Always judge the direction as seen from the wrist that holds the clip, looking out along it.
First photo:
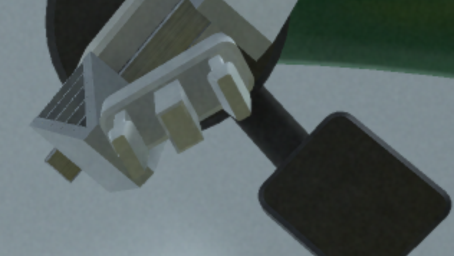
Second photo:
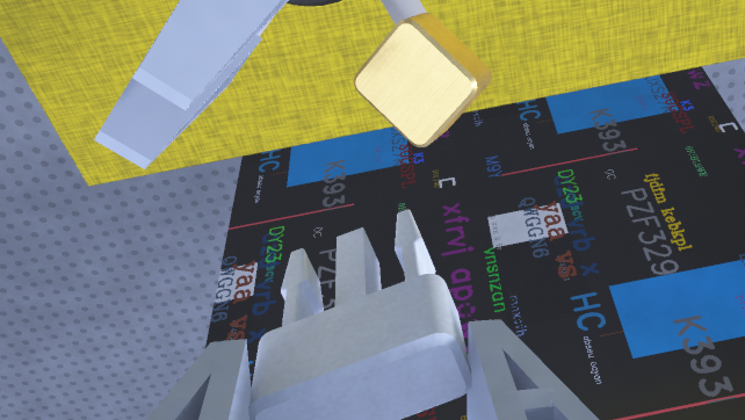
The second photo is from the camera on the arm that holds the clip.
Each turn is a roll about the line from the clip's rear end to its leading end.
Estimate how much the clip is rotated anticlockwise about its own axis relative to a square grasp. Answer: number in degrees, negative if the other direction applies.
19

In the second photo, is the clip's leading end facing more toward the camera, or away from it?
Away
